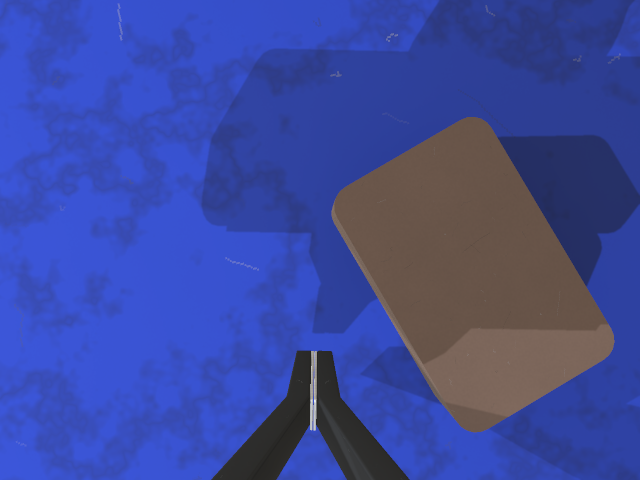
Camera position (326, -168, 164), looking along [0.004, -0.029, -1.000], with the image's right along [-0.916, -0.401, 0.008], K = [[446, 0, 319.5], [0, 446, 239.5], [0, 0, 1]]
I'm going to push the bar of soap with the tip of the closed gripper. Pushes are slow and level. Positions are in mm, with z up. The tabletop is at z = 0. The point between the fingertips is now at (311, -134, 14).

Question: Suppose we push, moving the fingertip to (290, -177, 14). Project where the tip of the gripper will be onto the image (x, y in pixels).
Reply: (423, 271)

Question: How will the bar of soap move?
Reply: It slides, and turns clockwise by about 15° (seen from above).
